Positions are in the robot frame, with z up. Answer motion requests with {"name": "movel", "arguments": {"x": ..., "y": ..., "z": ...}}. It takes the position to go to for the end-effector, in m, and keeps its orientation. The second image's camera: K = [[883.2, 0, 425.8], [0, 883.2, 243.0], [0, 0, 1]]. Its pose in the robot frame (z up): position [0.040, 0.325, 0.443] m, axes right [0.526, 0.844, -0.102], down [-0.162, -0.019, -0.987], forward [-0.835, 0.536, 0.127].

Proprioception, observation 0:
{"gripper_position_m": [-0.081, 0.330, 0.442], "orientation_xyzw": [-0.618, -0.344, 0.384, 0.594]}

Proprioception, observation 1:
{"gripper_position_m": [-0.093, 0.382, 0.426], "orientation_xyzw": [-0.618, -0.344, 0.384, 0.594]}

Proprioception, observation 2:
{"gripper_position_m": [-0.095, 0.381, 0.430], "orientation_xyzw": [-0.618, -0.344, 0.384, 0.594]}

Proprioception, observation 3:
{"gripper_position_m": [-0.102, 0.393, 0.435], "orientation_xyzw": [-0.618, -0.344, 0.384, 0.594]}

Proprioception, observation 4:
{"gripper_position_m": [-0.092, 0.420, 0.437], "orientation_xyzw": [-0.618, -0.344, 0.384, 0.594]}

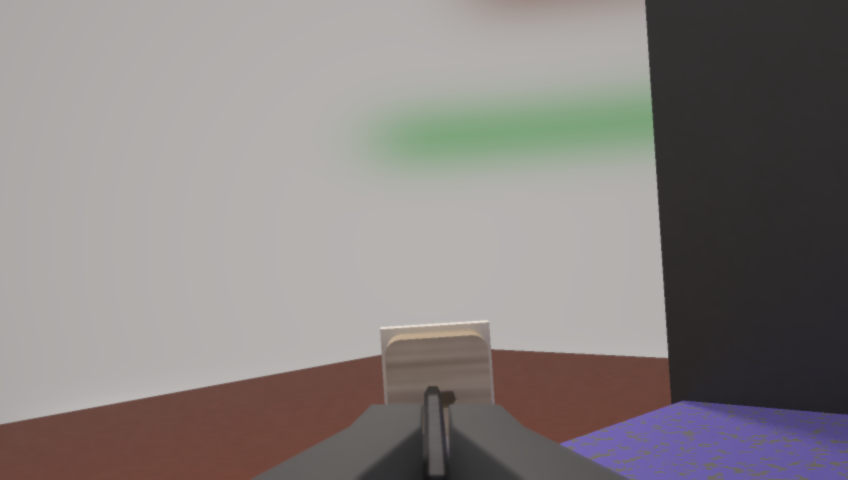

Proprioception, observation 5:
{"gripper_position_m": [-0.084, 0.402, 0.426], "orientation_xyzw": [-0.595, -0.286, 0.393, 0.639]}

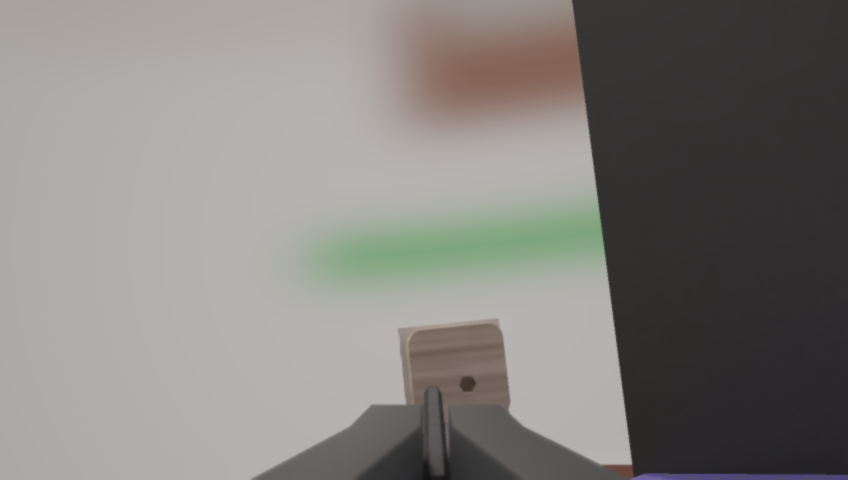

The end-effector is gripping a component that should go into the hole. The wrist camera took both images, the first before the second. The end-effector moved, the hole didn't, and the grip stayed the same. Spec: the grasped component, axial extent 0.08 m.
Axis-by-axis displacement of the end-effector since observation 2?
[0.011, 0.021, -0.004]
